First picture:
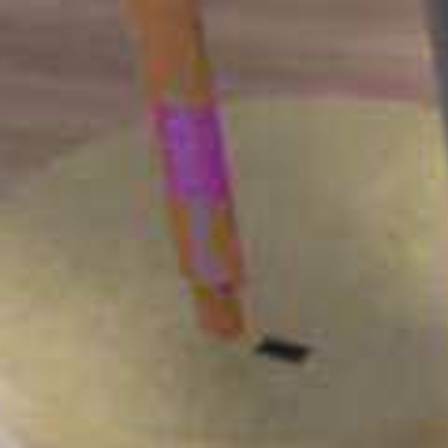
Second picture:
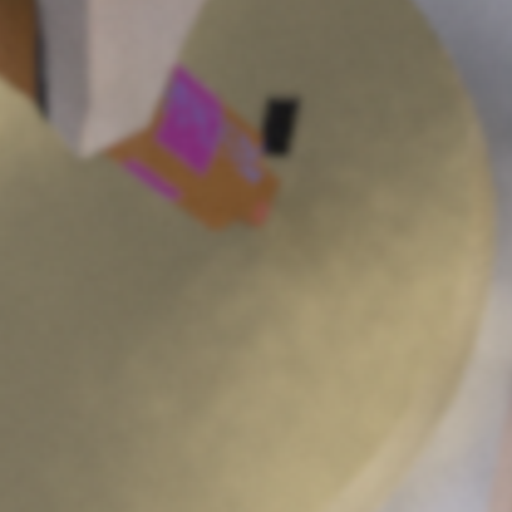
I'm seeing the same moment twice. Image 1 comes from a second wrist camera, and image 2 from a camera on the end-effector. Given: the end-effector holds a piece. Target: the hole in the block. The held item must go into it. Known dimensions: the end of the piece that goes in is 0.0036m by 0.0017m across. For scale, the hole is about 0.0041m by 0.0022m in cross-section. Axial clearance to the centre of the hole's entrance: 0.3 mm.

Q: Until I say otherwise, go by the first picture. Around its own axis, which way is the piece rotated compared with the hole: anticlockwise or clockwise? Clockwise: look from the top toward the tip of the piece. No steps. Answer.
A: Clockwise
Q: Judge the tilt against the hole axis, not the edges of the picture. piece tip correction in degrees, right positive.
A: -3
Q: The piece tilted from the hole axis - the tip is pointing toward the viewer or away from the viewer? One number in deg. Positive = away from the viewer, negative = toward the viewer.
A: -3
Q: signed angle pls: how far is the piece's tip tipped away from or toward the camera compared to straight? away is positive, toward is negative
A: -3°
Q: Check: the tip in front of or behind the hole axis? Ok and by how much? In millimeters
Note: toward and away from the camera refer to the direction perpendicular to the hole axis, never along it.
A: Behind, 3.0 mm
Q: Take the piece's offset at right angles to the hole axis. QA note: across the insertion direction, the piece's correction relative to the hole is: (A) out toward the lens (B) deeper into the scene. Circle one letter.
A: A
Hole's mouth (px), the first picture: (282, 350)
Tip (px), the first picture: (222, 331)
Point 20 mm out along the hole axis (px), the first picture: (262, 134)
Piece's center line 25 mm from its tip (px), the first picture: (171, 56)
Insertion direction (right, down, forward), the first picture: [0.16, 0.83, 0.54]
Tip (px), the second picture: (261, 201)
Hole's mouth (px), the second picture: (278, 126)
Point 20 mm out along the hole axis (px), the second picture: (181, 9)
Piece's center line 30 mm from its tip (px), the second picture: (88, 66)
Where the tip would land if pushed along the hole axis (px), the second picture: (262, 202)
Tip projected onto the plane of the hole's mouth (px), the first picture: (223, 334)
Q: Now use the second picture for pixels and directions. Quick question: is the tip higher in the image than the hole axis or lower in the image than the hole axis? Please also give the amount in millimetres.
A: Lower, 5.4 mm
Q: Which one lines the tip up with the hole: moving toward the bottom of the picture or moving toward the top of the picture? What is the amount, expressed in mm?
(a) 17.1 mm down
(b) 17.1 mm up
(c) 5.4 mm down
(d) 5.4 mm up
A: d
